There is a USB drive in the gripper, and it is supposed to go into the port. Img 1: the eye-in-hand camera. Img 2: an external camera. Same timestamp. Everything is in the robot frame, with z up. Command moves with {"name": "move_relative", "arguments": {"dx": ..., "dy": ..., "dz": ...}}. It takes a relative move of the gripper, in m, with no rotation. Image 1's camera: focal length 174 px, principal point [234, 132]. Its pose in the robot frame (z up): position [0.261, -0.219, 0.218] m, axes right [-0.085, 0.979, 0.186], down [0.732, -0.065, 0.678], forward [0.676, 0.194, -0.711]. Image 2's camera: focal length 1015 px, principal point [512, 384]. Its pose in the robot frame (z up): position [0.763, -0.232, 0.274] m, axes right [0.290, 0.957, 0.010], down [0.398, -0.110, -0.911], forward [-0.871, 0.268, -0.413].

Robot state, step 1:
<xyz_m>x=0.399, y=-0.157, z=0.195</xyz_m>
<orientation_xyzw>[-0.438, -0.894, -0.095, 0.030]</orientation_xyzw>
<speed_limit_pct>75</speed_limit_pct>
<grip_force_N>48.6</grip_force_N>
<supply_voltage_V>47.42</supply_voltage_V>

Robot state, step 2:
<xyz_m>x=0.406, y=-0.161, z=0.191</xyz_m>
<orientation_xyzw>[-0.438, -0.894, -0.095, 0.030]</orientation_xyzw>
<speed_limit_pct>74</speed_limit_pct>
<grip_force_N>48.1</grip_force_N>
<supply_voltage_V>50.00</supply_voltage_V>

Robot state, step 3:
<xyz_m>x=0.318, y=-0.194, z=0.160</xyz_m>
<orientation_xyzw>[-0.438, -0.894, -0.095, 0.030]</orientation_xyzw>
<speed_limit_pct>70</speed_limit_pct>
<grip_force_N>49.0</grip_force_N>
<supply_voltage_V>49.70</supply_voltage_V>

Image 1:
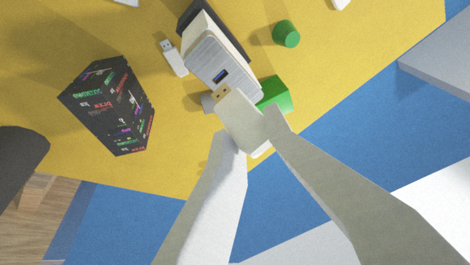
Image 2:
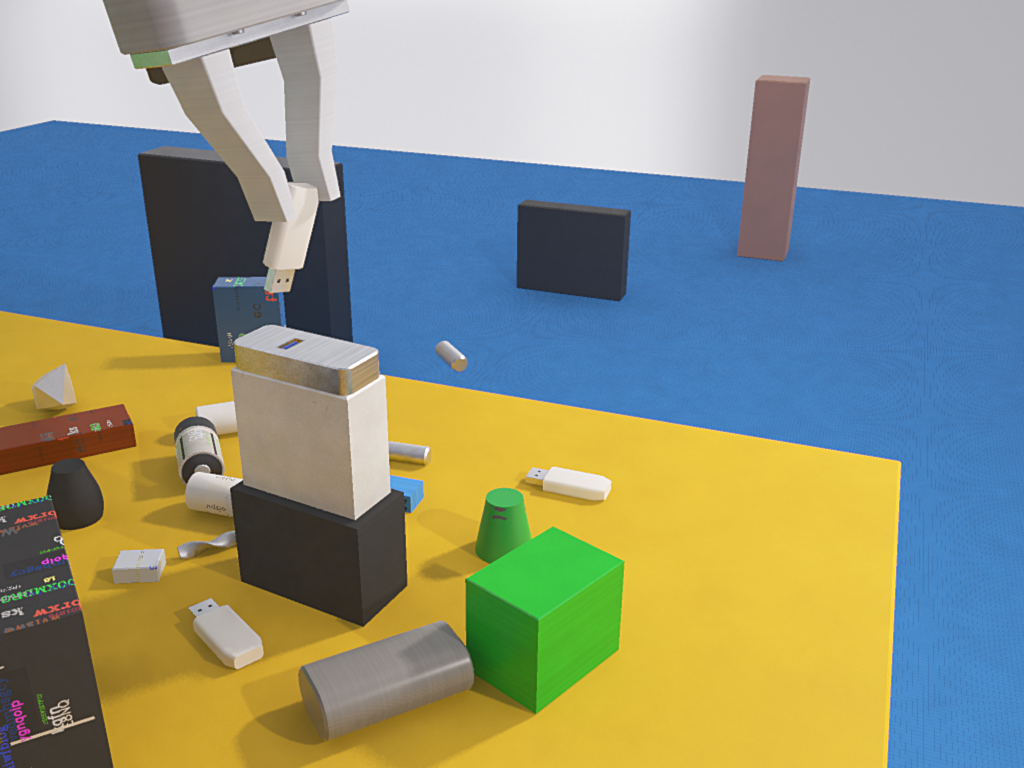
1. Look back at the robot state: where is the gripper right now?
x=0.318, y=-0.194, z=0.160
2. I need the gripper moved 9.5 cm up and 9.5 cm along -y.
{"name": "move_relative", "arguments": {"dx": 0.000, "dy": -0.095, "dz": 0.095}}
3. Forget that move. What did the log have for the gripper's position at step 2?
x=0.406, y=-0.161, z=0.191
